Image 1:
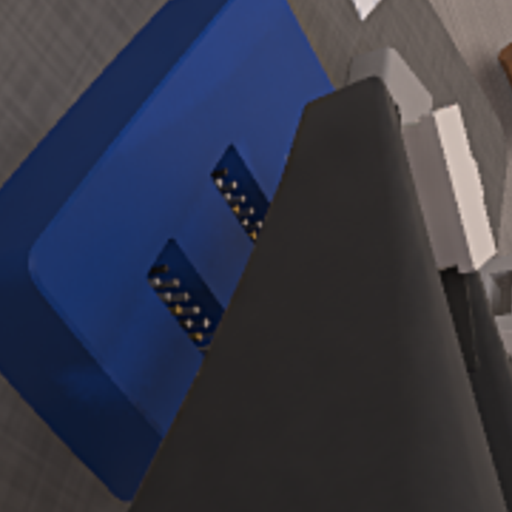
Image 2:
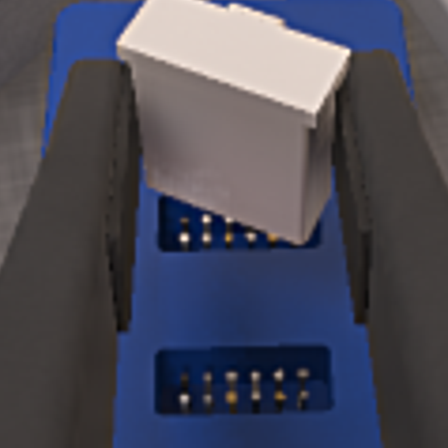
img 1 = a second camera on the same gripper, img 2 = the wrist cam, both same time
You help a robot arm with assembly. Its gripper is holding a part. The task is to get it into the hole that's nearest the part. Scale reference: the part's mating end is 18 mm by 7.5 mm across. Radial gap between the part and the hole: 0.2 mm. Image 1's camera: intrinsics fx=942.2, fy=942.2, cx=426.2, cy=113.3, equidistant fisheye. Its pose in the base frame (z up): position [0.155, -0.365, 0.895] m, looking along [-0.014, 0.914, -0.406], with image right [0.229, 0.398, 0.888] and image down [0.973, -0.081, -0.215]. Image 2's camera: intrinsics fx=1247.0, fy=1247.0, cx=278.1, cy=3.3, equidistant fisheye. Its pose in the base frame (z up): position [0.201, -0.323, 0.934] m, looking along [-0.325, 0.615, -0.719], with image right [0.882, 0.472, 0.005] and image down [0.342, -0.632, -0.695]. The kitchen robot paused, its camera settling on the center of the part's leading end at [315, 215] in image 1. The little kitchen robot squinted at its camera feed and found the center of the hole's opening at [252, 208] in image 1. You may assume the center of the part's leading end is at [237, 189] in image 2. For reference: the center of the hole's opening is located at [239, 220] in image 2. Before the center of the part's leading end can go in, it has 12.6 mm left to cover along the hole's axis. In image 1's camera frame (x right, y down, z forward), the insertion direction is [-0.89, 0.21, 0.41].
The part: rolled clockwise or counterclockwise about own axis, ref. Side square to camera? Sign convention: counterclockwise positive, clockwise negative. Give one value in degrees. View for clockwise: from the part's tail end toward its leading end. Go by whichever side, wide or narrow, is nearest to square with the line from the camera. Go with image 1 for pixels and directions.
8

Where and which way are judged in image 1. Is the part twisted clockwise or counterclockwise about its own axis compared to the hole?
clockwise

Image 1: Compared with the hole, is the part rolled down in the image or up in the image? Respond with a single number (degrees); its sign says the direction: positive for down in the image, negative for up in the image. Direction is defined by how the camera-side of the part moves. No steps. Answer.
-26

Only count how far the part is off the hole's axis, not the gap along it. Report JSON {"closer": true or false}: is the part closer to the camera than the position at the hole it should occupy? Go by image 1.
{"closer": true}

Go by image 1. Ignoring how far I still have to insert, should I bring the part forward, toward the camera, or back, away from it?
I should bring it back.

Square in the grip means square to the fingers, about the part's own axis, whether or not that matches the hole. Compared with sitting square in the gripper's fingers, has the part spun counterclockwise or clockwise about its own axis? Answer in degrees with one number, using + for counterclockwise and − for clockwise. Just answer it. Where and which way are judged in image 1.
-27
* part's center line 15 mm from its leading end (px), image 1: [415, 195]
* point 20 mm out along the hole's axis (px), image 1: [373, 183]
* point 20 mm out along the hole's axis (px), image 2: [235, 109]
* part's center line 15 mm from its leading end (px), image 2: [234, 96]
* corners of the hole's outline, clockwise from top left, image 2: [158, 193], [318, 189], [323, 247], [156, 252]
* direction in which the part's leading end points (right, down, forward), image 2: [-0.01, 0.69, 0.72]
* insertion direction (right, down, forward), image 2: [0.00, 0.70, 0.72]
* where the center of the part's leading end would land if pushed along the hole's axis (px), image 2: [240, 255]
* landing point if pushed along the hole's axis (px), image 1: [240, 230]
